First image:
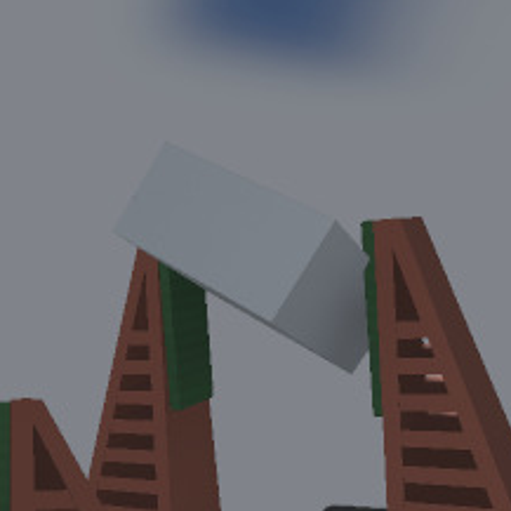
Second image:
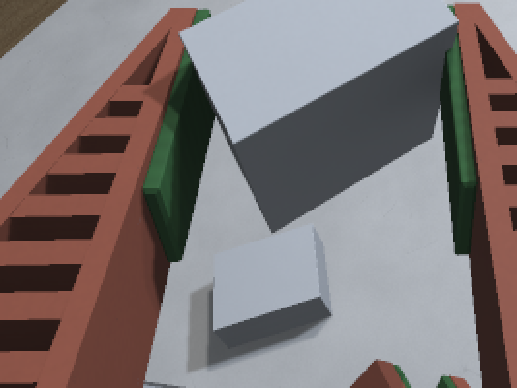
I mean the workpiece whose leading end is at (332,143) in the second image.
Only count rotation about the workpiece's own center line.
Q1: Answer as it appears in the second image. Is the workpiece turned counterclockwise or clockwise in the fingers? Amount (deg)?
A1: 30° counterclockwise
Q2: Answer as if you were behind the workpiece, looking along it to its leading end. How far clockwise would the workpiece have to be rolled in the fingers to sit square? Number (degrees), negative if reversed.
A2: 30
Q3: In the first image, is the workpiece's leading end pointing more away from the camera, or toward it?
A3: Toward
